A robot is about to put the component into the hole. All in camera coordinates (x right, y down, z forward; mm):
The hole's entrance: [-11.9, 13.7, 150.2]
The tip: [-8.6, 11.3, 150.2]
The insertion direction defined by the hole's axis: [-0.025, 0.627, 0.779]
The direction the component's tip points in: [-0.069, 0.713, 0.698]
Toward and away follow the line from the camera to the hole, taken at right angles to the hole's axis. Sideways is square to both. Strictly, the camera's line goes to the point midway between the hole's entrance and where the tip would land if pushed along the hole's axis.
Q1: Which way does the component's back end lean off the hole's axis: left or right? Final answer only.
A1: right

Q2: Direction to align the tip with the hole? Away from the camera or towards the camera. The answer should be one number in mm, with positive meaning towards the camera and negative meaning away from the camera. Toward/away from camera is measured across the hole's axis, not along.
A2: 1.6

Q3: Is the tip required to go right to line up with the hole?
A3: no

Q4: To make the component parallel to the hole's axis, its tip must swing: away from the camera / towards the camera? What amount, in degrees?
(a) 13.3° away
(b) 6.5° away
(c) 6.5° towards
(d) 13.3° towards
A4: b
